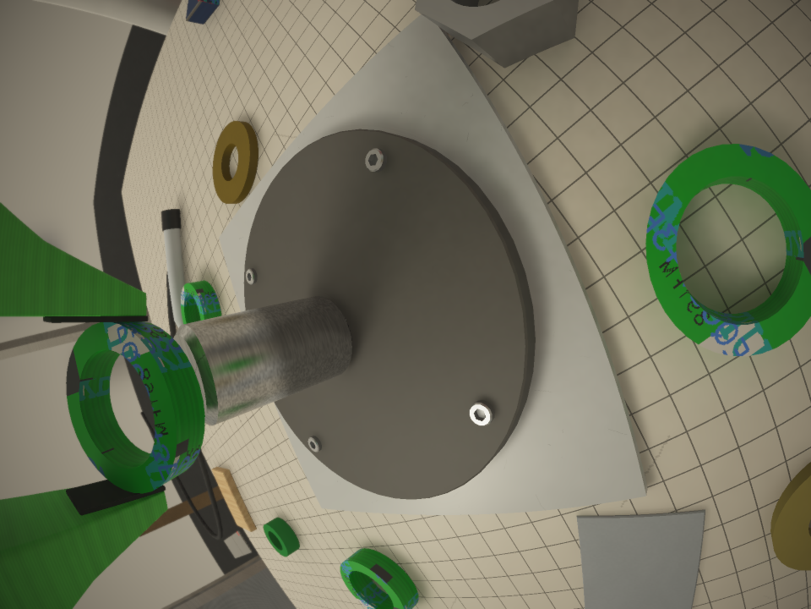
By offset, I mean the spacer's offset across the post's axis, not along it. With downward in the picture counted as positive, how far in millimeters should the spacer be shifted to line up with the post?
-2 mm

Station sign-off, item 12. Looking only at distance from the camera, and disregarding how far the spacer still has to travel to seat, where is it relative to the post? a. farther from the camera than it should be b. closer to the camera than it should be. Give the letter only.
a

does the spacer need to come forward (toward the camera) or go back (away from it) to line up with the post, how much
forward, 3 mm

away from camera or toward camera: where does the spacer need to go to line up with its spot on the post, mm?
toward camera, 3 mm

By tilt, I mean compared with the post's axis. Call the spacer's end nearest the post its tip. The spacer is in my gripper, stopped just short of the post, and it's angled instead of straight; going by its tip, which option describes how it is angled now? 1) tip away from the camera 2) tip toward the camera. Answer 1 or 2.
1

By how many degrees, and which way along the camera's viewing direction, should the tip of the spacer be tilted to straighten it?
35° toward the camera

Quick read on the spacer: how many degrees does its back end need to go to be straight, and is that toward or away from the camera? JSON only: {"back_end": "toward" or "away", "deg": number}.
{"back_end": "away", "deg": 35}
